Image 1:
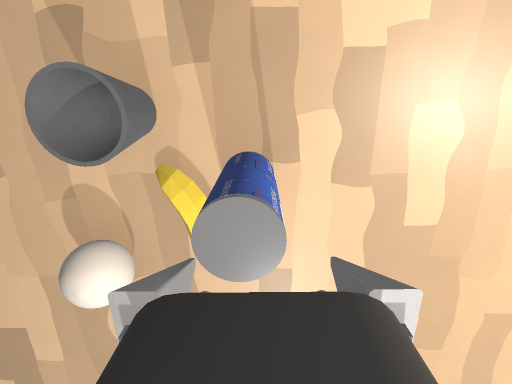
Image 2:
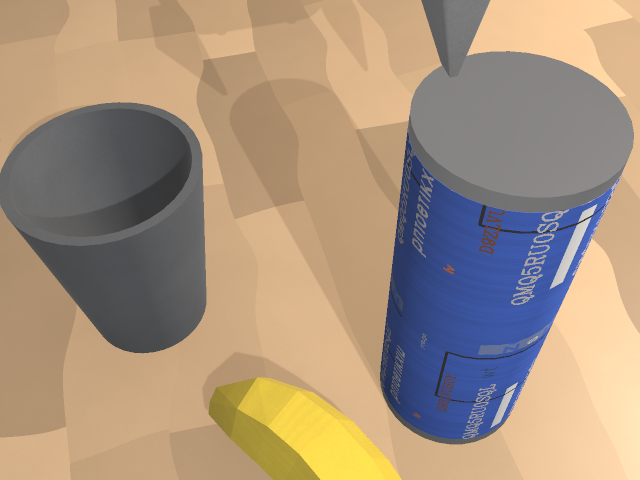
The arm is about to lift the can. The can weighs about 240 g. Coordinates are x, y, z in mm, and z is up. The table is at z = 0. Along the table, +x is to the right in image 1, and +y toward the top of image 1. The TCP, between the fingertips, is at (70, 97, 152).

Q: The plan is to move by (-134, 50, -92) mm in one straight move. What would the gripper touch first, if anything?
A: The can
